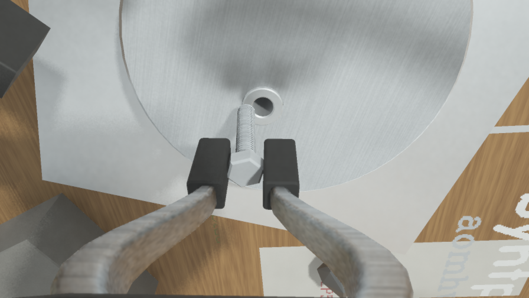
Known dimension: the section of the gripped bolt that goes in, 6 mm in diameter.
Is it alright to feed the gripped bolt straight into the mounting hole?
No. Tilt the gripped bolt's back end 3° to the left and 4° nearer to the camera, pivoting on its tip. Move the gripped bolt 5.6 mm to the right. Then push it straight in.
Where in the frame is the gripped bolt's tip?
(246, 111)
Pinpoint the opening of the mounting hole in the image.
(262, 107)
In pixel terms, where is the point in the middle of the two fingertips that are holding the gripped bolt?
(247, 151)
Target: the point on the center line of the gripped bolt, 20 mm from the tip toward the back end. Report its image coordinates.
(245, 146)
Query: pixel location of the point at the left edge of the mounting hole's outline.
(252, 106)
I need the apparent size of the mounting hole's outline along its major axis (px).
21 px
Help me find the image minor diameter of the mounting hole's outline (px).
19 px
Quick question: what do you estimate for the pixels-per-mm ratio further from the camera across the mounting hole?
2.6
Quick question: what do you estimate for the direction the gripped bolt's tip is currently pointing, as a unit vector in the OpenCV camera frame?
[-0.03, -0.60, 0.80]
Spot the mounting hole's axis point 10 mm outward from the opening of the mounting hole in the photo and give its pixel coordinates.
(262, 121)
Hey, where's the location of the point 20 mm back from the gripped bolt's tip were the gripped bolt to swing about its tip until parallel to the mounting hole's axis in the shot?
(242, 141)
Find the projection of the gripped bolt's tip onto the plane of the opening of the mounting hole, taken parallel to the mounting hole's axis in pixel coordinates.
(246, 106)
